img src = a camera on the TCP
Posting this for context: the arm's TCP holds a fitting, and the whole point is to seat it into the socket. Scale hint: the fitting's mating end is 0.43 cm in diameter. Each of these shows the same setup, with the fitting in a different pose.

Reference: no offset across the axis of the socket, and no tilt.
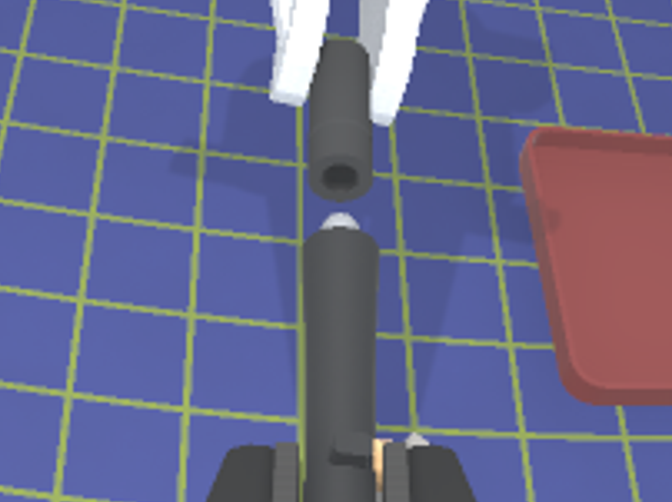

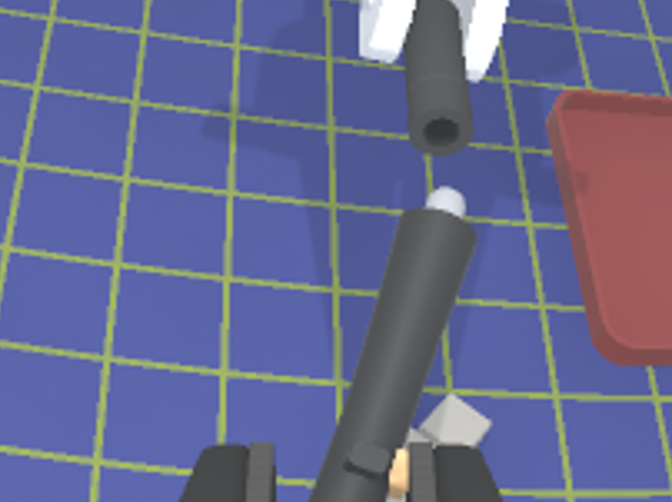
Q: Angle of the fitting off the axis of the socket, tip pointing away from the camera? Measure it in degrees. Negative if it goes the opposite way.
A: -8

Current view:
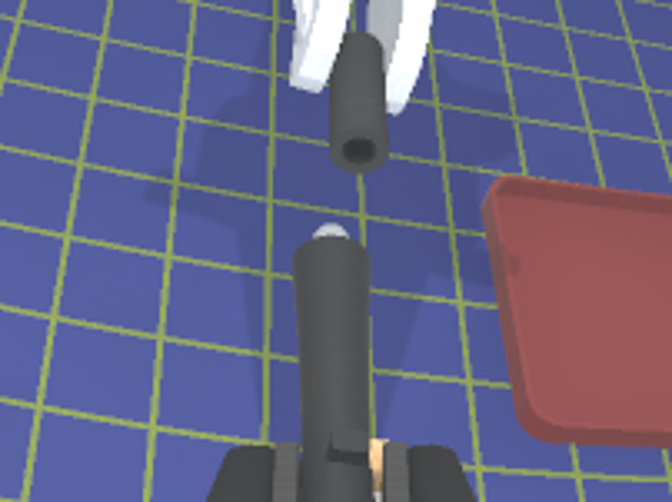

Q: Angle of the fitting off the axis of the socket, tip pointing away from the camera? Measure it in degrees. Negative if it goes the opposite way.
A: 0

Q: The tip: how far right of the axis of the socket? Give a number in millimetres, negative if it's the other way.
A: -4

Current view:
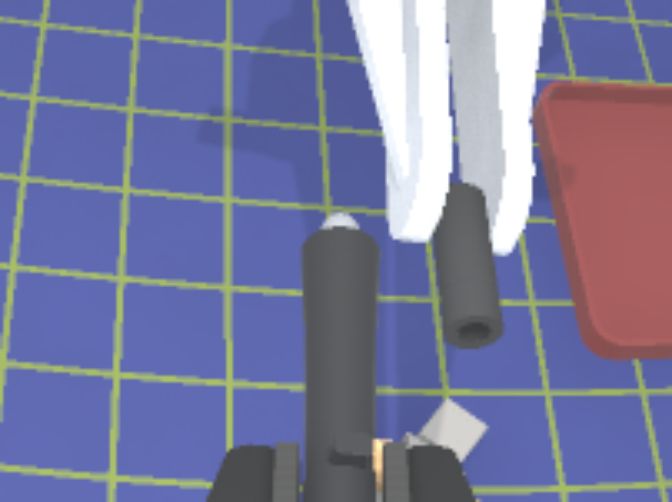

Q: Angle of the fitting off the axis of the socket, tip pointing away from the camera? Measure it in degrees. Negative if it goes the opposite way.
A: 6

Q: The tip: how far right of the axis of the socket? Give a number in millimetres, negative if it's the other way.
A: -15

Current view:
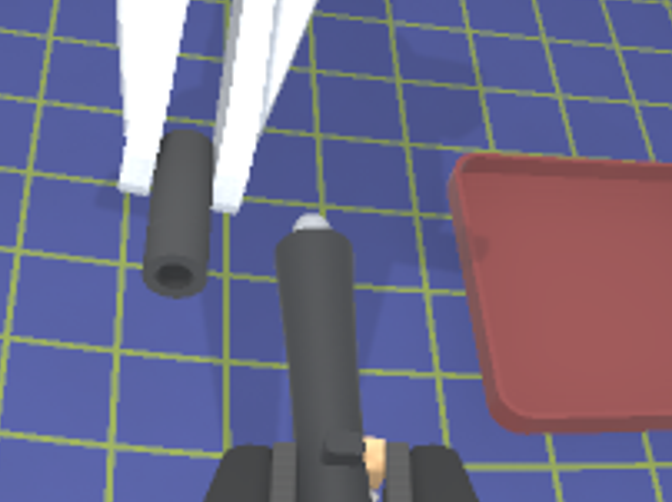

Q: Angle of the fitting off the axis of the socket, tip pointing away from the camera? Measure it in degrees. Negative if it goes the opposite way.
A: 0

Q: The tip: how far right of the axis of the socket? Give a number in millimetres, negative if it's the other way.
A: 16

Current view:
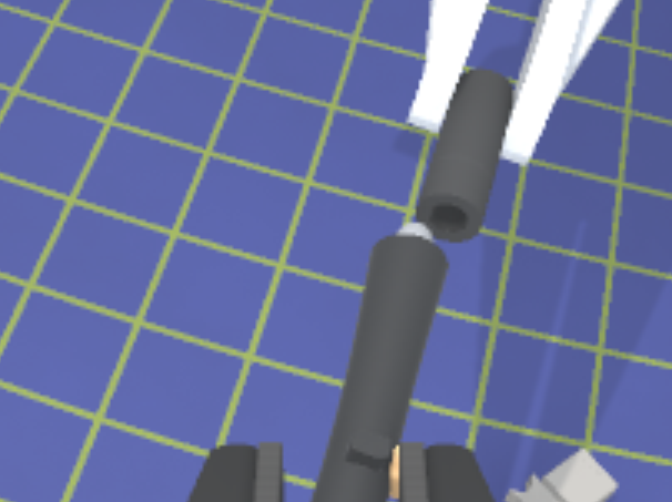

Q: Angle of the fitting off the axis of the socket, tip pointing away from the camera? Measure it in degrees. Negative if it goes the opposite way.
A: 4

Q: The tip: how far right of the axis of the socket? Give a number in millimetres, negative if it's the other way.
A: -3
